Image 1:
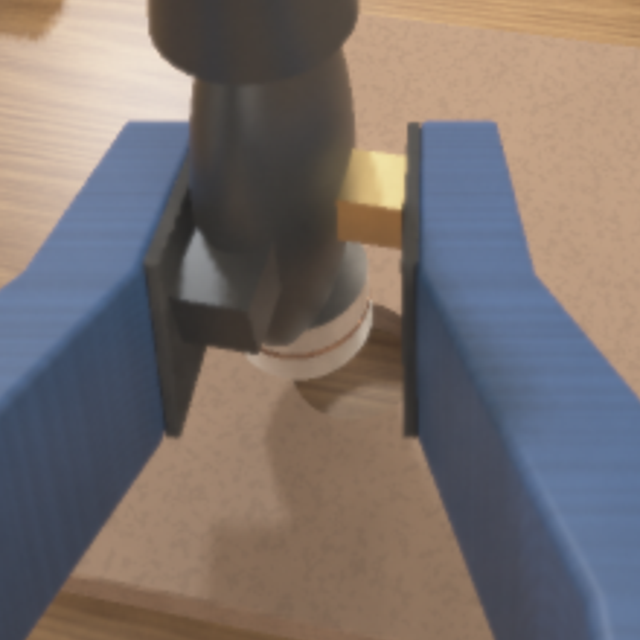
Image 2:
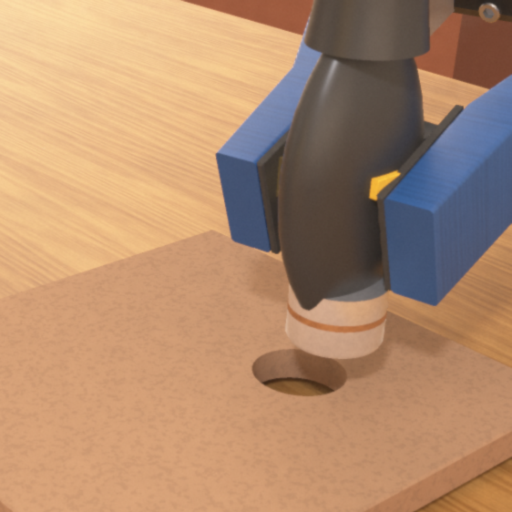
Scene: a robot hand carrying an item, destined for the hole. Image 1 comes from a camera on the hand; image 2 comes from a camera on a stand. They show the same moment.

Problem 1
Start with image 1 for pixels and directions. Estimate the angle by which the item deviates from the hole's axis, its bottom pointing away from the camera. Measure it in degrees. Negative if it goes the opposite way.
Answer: 0
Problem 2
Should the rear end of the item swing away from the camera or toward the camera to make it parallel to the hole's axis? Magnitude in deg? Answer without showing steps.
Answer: 0 degrees
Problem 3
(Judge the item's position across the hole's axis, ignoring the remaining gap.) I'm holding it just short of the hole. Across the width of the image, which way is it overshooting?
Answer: To the left.
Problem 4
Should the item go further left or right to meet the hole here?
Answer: right
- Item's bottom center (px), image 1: [304, 321]
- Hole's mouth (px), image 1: [356, 358]
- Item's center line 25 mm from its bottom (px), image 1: [284, 198]
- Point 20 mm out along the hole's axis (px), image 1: [346, 272]
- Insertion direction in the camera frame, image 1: [0.01, 0.71, 0.70]
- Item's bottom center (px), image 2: [333, 336]
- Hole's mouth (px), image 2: [299, 371]
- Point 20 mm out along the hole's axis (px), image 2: [309, 275]
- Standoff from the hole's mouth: 9.6 mm
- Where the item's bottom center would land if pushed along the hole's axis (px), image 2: [328, 382]
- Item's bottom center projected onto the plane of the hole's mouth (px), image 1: [310, 360]
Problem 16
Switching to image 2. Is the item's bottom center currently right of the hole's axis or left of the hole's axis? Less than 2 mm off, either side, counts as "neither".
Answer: Right
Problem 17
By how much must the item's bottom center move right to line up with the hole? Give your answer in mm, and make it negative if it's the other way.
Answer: -5.4
